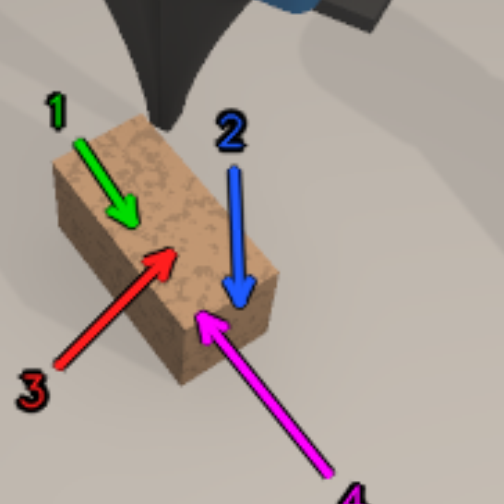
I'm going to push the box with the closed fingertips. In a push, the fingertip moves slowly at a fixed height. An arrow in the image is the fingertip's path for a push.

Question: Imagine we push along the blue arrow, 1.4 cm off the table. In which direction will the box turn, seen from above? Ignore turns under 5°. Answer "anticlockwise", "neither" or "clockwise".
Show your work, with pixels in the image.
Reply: The push goes from (234, 170) to (239, 302).
In the image, it goes mostly down.
The center of mass is at (161, 247). Projected to the push's height, it's at (160, 255).
The push's line passes right of the center of mass.
Pushing down, right of the center of mass, turns it clockwise.
Answer: clockwise
